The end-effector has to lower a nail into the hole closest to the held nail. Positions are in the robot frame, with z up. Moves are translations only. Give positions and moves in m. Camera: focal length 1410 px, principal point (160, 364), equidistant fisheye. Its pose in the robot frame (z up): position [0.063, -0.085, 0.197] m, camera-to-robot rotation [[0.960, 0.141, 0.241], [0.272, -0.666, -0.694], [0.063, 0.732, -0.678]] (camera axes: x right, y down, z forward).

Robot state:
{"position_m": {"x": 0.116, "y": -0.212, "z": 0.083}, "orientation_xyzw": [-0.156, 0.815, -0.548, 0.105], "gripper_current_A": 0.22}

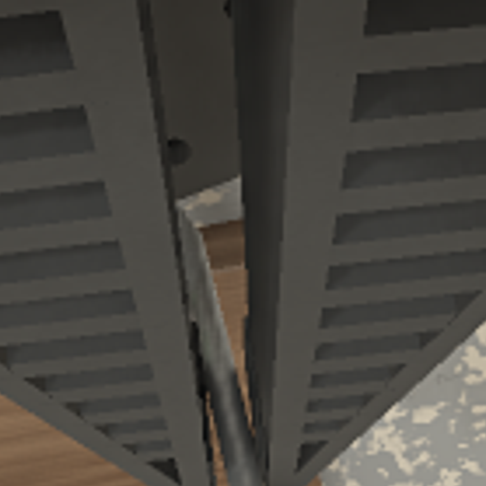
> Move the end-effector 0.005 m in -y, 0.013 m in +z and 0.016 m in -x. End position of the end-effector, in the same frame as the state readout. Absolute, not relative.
{"x": 0.100, "y": -0.217, "z": 0.096}
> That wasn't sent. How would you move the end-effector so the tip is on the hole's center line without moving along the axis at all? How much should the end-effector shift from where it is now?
{"x": -0.001, "y": 0.003, "z": 0.000}
